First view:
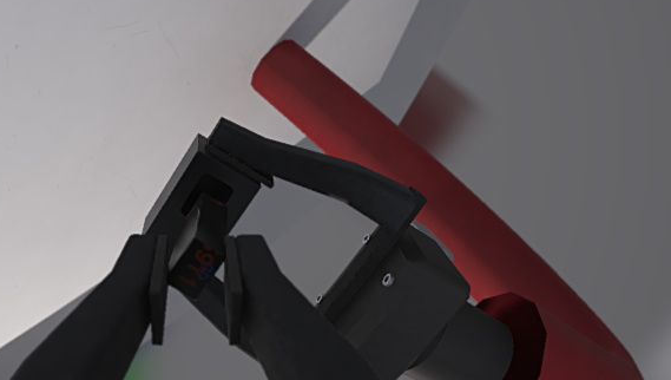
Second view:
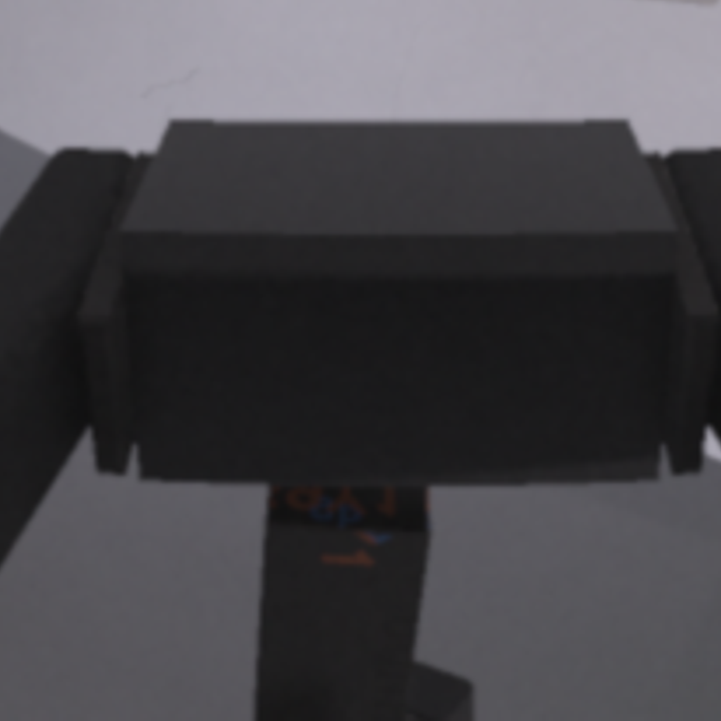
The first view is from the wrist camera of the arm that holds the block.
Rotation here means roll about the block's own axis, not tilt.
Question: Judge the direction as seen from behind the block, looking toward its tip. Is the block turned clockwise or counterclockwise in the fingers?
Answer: Clockwise
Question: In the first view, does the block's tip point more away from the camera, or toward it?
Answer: Away
